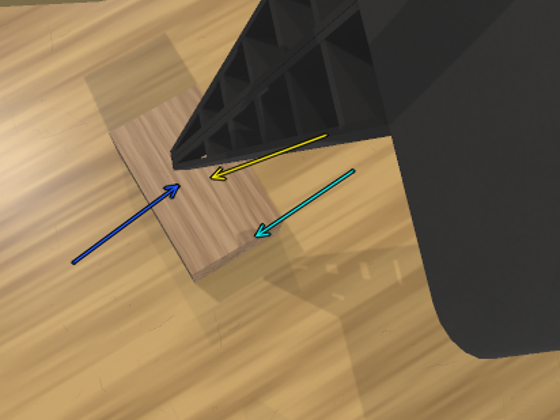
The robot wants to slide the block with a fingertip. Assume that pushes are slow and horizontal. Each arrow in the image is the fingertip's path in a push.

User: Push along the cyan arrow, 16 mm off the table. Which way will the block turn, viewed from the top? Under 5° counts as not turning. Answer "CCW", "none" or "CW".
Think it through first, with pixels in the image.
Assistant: The push goes from (353, 170) to (256, 235).
In the image, it goes mostly left.
The center of mass is at (195, 184).
The push's line passes below the center of mass.
Pushing left, below the center of mass, turns it clockwise.
Answer: CW
